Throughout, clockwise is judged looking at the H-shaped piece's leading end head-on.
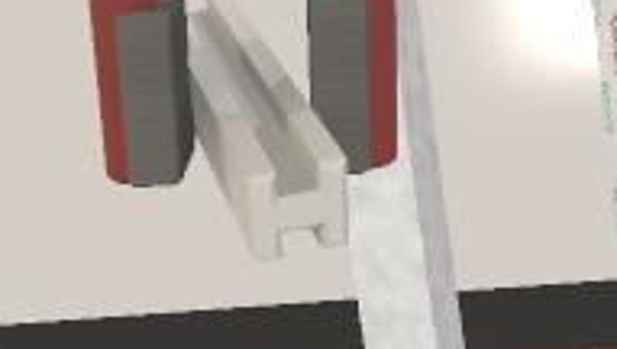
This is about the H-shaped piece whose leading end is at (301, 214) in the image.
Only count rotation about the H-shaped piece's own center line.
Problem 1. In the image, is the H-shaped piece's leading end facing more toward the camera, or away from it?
Toward

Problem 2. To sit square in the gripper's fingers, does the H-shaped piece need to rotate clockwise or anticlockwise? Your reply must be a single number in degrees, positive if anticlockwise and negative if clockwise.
-1
